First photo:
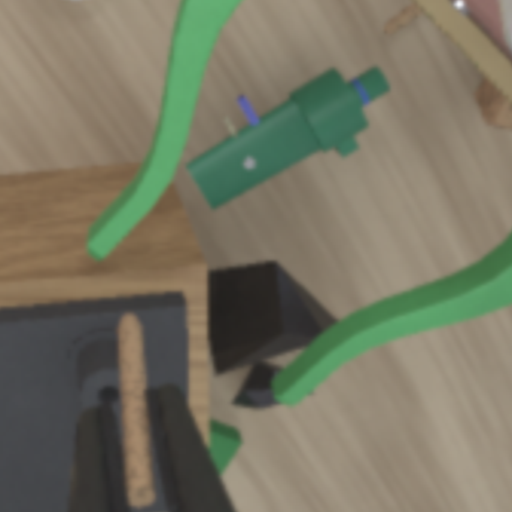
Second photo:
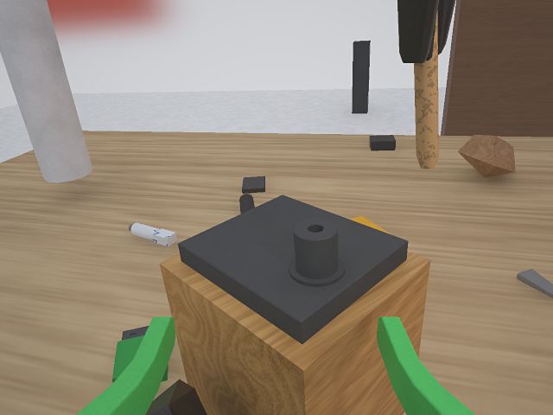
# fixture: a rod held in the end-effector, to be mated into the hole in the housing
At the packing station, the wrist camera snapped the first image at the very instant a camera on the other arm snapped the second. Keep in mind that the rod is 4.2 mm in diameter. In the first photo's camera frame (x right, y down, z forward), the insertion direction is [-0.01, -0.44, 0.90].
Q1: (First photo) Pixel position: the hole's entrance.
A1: (108, 395)
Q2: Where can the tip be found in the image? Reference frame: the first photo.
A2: (129, 319)
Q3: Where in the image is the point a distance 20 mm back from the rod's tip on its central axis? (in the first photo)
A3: (134, 396)
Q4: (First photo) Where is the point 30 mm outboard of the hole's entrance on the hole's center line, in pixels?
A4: (121, 480)
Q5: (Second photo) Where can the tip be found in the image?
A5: (427, 167)
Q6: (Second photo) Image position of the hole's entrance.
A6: (315, 227)
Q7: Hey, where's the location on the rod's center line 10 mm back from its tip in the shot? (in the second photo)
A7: (426, 116)
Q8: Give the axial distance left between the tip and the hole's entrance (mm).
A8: 27.2
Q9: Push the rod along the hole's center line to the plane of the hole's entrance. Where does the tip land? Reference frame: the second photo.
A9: (415, 278)
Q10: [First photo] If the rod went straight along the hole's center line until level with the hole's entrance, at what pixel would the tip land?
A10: (115, 254)
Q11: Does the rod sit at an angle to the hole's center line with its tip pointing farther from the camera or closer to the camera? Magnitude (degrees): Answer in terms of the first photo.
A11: 9 degrees closer
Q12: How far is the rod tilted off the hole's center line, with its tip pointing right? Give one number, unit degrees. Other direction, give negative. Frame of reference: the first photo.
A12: +5
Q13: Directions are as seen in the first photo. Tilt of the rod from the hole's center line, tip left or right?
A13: right
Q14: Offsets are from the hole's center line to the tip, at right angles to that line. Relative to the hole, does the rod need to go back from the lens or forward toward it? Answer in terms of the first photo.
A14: Back from the lens, 32.9 mm.
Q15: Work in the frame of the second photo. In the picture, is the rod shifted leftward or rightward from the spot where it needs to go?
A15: It's shifted rightward.
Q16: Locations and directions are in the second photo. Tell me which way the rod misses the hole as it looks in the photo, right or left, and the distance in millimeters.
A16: Right, 25.6 millimeters
